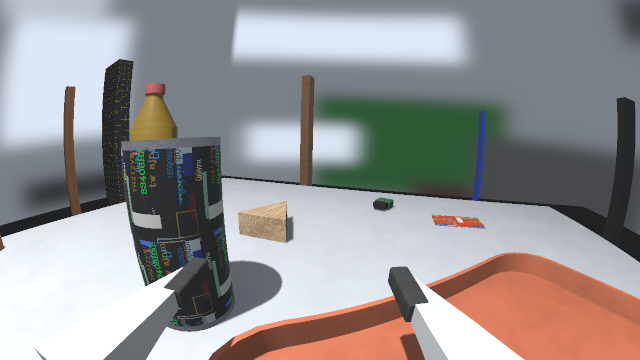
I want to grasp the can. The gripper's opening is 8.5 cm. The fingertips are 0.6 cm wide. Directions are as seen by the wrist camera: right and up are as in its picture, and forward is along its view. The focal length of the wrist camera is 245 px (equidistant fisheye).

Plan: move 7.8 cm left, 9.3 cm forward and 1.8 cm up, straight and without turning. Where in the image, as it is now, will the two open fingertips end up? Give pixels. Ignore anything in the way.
(176, 205) and (263, 211)

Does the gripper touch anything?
Yes.

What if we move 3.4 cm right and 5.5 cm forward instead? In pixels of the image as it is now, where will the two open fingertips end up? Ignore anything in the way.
(290, 242) and (413, 242)

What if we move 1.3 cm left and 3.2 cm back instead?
(149, 287) and (374, 310)
